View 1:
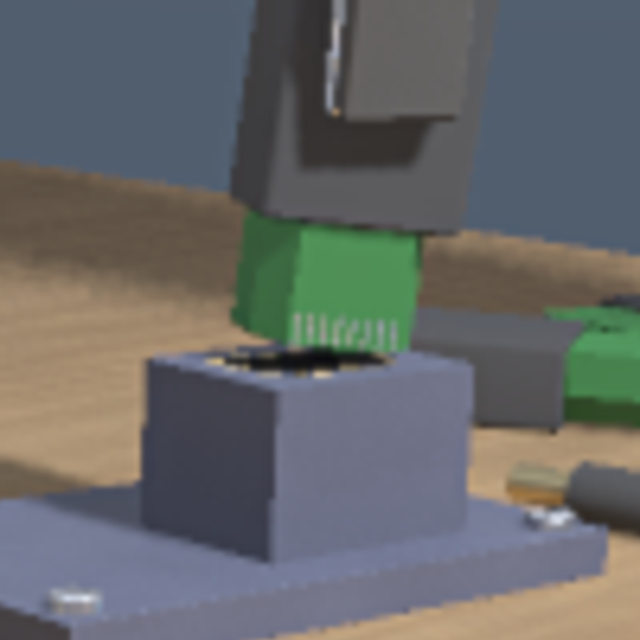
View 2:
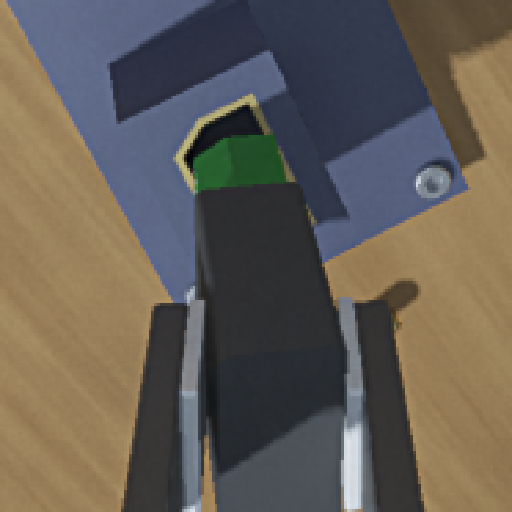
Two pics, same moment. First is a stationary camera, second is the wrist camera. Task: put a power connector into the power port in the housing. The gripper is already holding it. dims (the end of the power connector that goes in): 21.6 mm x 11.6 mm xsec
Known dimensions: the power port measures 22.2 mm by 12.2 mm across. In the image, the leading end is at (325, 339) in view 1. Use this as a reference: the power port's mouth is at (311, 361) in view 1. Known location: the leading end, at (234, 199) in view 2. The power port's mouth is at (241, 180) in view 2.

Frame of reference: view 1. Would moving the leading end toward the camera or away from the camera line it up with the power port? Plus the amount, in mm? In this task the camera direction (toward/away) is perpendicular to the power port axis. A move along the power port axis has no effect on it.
Away, 1.0 mm

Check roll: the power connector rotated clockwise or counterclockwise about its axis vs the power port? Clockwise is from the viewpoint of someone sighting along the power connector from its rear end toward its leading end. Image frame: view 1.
Clockwise

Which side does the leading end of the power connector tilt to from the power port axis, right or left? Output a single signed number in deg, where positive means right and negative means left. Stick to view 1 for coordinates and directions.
-6

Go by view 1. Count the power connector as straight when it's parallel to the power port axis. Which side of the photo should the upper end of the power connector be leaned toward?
The left.
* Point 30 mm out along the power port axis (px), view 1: (322, 120)
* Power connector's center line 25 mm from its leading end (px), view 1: (356, 140)
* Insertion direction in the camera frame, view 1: [-0.06, 0.96, 0.28]
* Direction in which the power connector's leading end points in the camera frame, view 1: [-0.16, 0.95, 0.28]
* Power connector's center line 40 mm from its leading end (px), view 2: (275, 409)
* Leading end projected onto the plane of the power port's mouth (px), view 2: (231, 189)
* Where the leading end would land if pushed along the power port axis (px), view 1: (324, 363)
